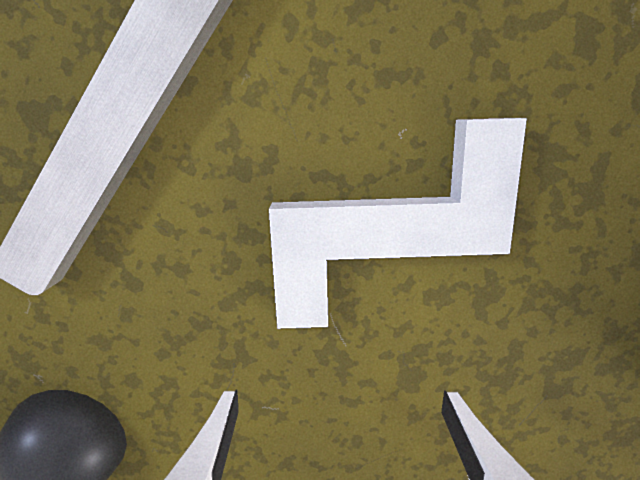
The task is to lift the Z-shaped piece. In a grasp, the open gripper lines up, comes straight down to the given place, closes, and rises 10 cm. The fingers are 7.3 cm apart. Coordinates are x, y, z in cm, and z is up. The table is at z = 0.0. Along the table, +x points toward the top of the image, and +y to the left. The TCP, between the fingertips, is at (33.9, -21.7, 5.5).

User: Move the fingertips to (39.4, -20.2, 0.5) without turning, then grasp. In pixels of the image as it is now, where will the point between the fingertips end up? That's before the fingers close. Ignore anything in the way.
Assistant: (302, 217)

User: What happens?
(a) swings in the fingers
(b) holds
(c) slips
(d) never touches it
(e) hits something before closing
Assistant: e
